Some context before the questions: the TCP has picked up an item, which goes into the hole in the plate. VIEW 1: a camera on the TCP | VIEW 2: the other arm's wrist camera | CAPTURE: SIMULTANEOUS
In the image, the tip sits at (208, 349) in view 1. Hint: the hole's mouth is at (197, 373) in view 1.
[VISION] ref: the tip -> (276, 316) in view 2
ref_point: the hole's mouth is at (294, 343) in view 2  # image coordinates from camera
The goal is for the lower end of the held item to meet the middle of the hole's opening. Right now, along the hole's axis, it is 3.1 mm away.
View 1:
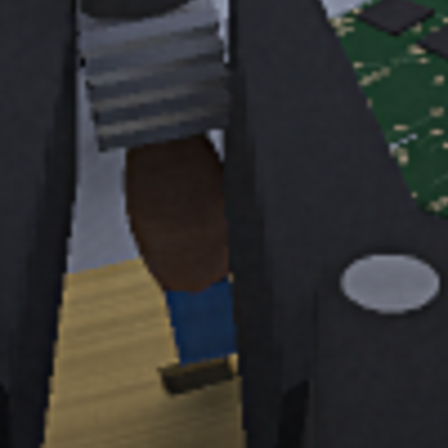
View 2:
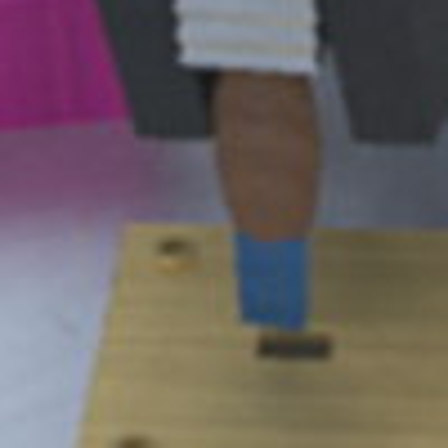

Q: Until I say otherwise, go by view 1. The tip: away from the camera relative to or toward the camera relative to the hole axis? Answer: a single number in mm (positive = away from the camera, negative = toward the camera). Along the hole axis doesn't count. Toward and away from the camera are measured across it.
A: 0

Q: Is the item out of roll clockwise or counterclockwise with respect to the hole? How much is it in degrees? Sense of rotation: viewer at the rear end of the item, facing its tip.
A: 6° clockwise
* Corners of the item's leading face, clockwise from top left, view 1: (175, 344), (236, 331), (242, 353), (179, 366)
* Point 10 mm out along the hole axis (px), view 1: (182, 304)
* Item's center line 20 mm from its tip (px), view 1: (178, 197)
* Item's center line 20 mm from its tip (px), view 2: (266, 133)
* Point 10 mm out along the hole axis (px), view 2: (289, 256)
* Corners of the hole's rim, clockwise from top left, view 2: (259, 327), (333, 329), (329, 359), (254, 357)
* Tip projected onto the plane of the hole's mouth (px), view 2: (277, 342)
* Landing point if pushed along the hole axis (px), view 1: (212, 369)
